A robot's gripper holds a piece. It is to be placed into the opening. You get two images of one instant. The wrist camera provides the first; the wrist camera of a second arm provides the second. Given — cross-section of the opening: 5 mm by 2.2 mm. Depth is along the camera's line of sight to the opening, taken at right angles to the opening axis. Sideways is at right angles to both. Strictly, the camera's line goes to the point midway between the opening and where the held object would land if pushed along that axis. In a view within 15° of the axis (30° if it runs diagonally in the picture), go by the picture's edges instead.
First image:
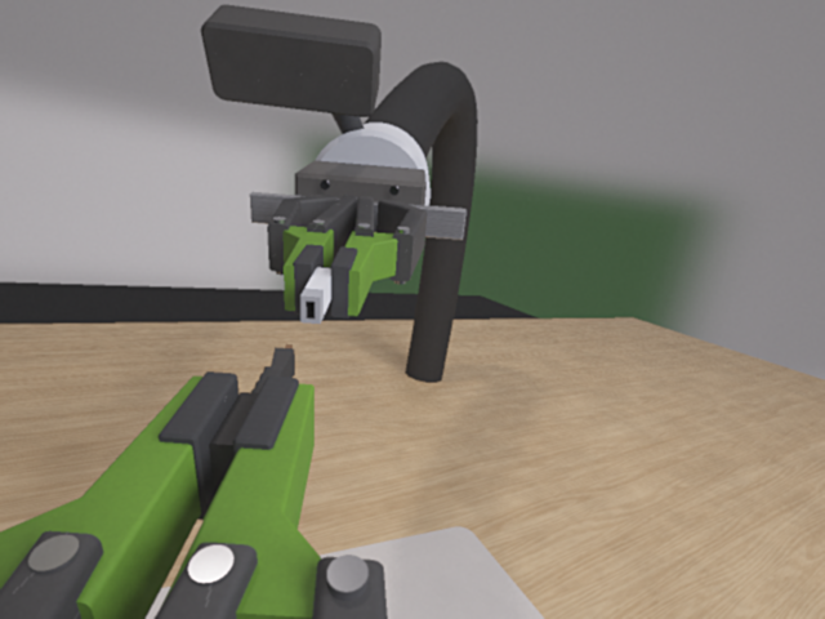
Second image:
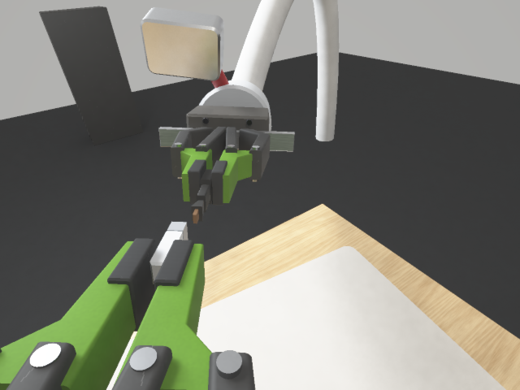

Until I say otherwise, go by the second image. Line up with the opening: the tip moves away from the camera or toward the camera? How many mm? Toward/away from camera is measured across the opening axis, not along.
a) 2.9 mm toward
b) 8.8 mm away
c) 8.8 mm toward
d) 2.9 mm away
a
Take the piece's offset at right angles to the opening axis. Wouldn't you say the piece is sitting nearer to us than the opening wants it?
No
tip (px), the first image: (290, 351)
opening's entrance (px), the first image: (310, 310)
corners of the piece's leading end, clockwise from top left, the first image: (286, 343), (292, 344), (293, 359), (287, 358)
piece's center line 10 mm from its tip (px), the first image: (279, 372)
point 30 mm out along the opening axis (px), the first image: (282, 366)
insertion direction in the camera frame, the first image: [0.02, -0.41, 0.91]
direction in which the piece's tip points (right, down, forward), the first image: [0.02, -0.41, 0.91]
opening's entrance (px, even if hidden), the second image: (180, 231)
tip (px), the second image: (194, 219)
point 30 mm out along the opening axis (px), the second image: (196, 196)
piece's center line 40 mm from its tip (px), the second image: (210, 182)
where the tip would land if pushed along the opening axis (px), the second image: (185, 241)
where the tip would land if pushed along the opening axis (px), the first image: (304, 322)
